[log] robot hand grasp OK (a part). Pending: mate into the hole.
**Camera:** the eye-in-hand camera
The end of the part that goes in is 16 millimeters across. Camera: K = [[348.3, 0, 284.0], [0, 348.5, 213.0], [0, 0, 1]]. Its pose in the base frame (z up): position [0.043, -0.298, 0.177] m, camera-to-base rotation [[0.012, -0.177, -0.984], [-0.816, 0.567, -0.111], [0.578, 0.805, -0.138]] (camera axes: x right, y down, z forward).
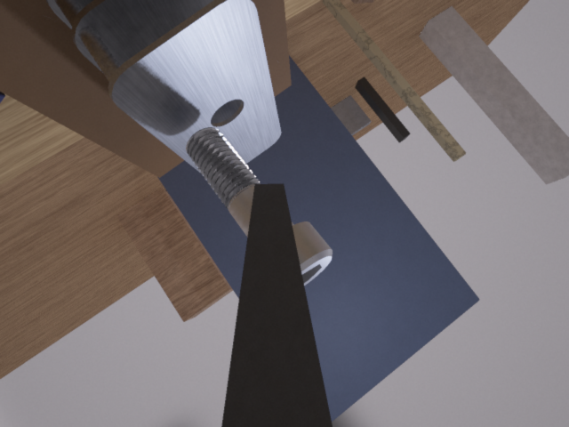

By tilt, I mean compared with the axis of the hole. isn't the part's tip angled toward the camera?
no
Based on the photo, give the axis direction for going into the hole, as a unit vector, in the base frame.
[0.00, 0.00, -1.00]
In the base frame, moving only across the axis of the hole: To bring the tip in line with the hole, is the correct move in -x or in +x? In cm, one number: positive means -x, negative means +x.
0.6
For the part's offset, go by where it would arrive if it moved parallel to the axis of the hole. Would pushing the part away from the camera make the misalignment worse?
No
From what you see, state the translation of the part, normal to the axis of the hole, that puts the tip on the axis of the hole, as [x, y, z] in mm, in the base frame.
[-6.0, -15.6, 0.0]
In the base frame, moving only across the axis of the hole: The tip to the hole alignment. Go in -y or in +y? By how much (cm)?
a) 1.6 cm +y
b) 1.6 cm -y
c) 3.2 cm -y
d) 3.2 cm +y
b
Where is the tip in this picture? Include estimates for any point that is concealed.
x=203, y=142
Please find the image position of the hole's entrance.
x=227, y=113
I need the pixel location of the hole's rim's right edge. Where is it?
x=243, y=102
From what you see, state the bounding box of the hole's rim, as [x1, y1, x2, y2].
[210, 99, 244, 126]
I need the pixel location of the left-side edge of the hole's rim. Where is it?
x=211, y=124
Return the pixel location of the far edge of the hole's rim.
x=231, y=121
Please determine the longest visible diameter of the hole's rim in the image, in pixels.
39 px
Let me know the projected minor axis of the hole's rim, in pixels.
18 px
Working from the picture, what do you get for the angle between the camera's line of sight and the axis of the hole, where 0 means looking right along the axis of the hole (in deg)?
64°
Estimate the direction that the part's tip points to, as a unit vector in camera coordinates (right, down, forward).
[-0.58, -0.73, 0.36]
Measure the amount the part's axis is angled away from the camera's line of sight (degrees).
52°
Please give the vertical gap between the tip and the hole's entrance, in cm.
0.8 cm
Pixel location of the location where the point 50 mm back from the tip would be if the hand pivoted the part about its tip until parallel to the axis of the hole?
x=275, y=244
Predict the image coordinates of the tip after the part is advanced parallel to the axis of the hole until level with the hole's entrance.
x=192, y=127
